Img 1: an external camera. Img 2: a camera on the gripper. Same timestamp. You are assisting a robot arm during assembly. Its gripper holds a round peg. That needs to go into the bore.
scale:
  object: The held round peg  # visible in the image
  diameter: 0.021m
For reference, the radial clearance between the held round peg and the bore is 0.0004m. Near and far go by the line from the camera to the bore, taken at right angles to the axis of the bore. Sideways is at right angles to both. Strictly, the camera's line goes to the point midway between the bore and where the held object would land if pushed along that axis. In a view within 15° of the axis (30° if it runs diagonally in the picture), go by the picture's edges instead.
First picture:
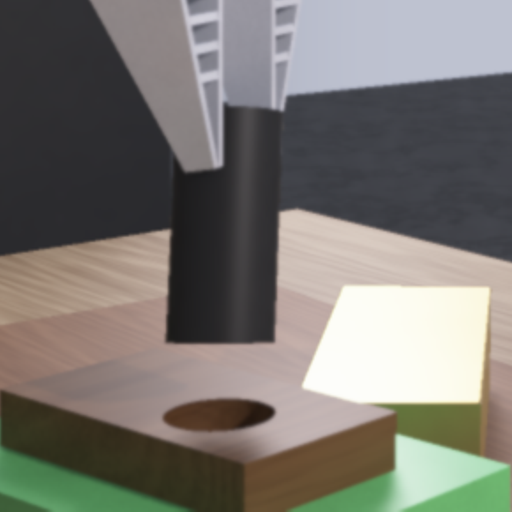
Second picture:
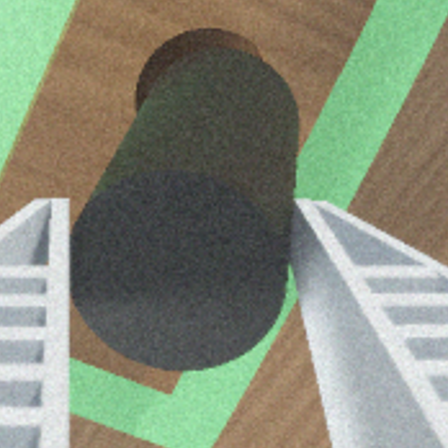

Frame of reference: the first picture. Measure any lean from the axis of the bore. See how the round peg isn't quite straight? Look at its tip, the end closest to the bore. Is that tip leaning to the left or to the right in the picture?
Left
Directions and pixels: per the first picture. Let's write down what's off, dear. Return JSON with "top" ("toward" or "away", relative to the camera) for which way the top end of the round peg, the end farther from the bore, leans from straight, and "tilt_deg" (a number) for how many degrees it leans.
{"top": "away", "tilt_deg": 14}
